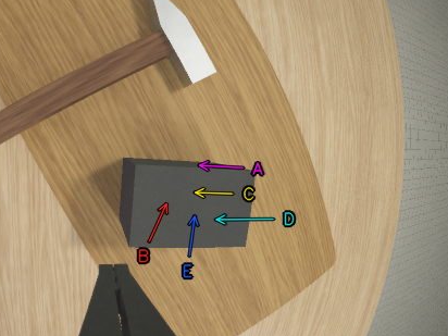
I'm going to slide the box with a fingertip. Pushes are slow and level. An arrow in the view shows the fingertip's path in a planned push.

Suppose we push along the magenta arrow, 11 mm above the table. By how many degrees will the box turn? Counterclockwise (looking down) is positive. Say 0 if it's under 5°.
16
